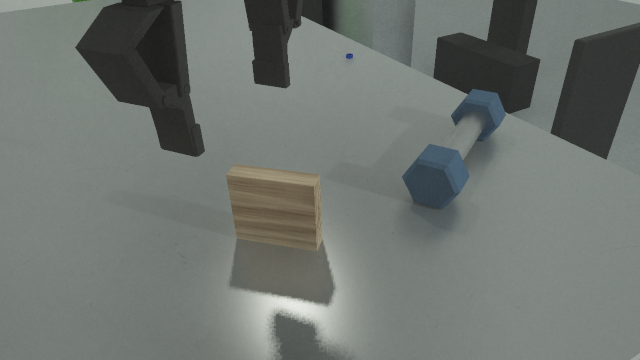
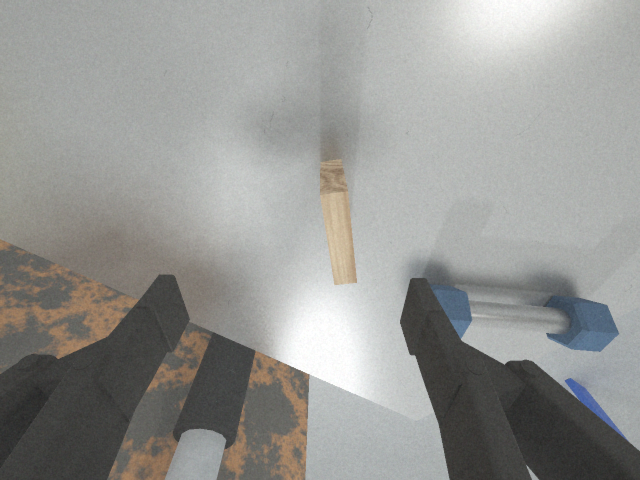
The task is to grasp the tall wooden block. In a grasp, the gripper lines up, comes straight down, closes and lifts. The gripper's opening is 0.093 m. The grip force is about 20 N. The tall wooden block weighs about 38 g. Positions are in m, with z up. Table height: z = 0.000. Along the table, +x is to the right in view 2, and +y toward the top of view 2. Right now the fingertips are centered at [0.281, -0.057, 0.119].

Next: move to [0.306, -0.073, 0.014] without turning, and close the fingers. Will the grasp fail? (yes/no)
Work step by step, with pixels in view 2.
Open fingertips: [278, 215] and [399, 217]
Their height above the table: 0.014 m
Way in: clear.
The fingers overlap it by 0.047 m from their tips.
Width at the pads: 0.018 m
Once gripped, the pads press on it head-on.
Weight: about 38 g
Center of mass: [337, 219], 0.006 m horizontally from the middle of where it's gripped
The pads can hold that.
Answer: no
